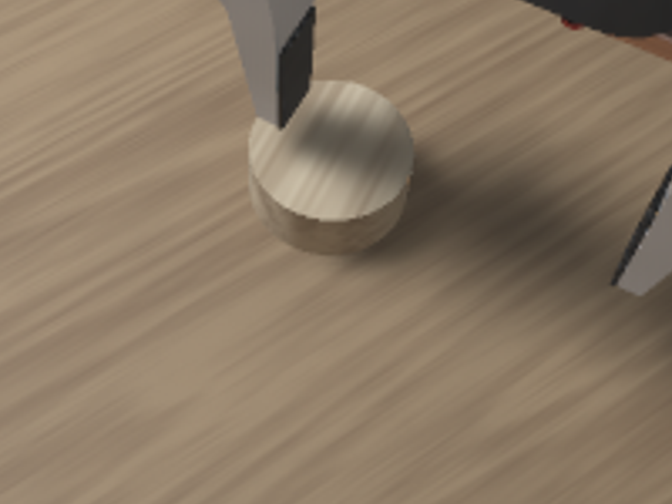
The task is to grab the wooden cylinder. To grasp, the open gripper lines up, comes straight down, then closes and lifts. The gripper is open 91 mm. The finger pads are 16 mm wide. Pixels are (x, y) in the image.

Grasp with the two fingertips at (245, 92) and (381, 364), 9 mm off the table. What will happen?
It's held firmly, and lifts cleanly.
